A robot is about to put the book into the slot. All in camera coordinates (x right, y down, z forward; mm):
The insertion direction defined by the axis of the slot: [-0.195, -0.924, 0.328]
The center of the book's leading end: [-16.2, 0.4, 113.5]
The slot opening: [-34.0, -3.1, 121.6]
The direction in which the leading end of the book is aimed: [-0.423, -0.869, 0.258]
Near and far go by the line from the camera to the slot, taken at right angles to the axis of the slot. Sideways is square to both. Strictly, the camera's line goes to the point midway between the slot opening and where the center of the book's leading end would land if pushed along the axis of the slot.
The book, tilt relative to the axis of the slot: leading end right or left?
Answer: left
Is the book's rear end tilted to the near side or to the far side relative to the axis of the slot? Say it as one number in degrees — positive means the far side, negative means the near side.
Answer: 1
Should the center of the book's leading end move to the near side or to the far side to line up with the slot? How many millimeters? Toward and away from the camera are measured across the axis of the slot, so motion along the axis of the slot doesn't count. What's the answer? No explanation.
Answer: 9 mm to the far side
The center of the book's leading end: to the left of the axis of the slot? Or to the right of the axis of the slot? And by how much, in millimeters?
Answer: 15 mm right
